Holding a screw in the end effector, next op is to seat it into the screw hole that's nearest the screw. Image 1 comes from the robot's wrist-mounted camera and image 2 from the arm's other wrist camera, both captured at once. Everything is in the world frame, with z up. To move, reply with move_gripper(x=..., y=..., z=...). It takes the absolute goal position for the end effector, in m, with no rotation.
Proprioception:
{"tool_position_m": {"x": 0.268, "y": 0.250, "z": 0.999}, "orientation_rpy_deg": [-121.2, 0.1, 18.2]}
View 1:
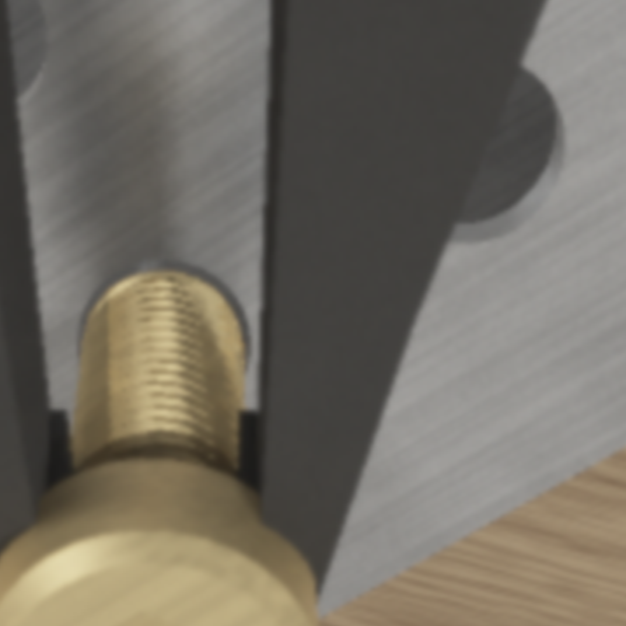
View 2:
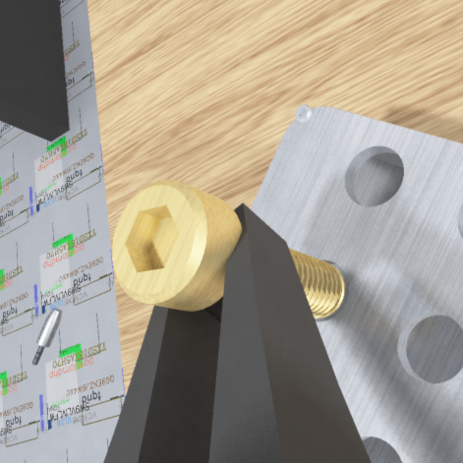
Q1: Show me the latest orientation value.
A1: [-121.2, 0.1, 18.2]
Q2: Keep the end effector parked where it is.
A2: move_gripper(x=0.268, y=0.250, z=0.999)
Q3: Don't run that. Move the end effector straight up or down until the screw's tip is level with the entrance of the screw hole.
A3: move_gripper(x=0.268, y=0.250, z=0.999)
